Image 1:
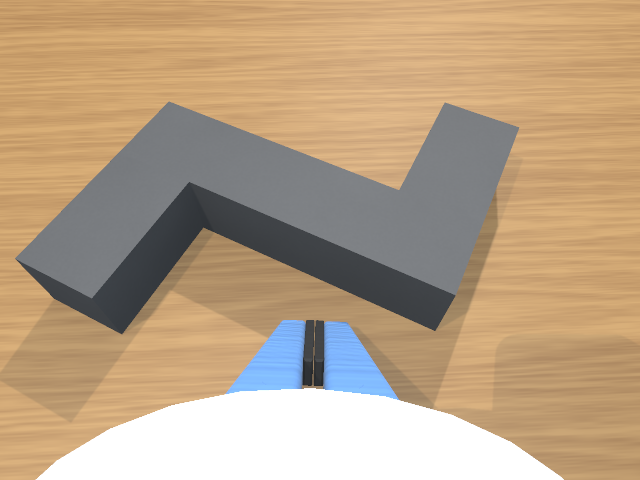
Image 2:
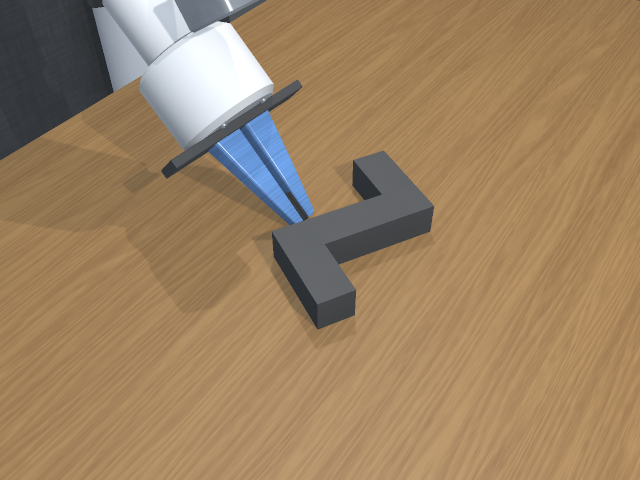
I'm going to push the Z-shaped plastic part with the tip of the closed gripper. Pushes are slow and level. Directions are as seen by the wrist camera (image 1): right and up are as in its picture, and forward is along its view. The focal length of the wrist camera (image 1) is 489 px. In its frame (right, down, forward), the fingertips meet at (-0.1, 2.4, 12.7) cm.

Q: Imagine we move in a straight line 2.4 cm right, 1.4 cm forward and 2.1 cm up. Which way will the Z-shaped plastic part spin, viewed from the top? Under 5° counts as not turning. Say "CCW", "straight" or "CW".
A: CCW
